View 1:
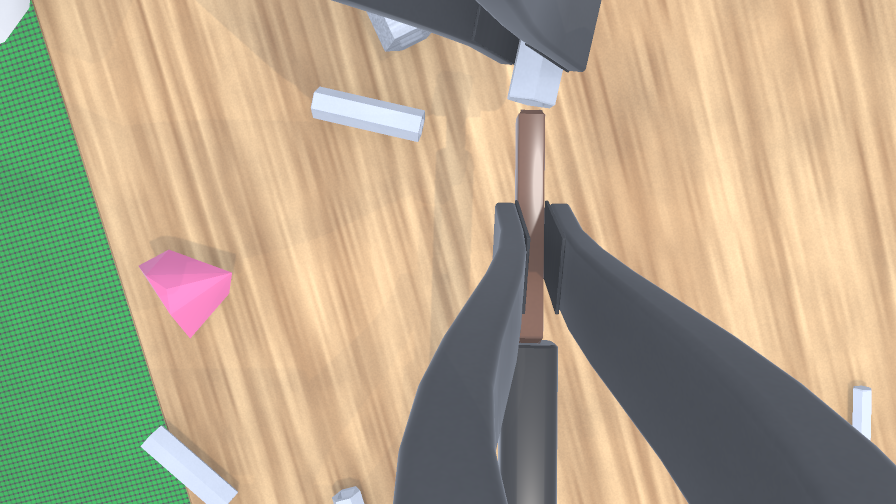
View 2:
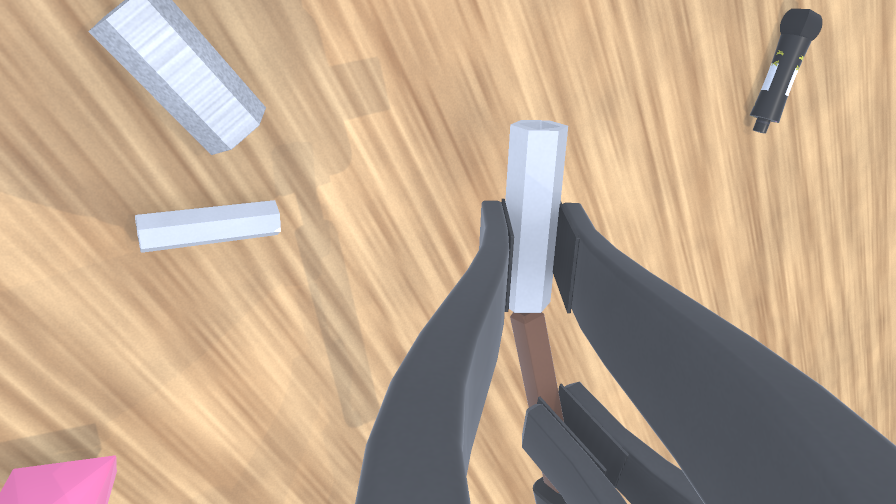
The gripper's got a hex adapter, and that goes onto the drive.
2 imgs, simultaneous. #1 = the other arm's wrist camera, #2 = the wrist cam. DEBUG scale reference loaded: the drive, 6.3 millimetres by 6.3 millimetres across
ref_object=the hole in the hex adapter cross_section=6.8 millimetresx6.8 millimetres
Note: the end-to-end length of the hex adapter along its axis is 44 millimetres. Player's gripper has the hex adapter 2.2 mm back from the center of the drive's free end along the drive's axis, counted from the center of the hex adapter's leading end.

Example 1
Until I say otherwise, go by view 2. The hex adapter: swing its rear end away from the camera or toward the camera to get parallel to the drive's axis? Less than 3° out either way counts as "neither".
neither
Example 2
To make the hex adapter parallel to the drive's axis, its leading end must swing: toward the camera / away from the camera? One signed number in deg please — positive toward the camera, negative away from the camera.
2
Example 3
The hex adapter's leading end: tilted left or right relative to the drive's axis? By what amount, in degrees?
left, 14°
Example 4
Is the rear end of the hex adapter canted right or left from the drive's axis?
right
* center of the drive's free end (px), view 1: [530, 111]
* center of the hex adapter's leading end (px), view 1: [530, 102]
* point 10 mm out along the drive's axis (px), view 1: [530, 70]
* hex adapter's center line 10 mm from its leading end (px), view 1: [539, 60]
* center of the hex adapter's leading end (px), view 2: [524, 302]
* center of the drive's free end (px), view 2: [526, 310]
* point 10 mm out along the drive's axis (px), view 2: [518, 274]
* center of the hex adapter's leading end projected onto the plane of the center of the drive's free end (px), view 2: [526, 310]
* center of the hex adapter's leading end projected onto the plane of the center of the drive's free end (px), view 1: [530, 111]
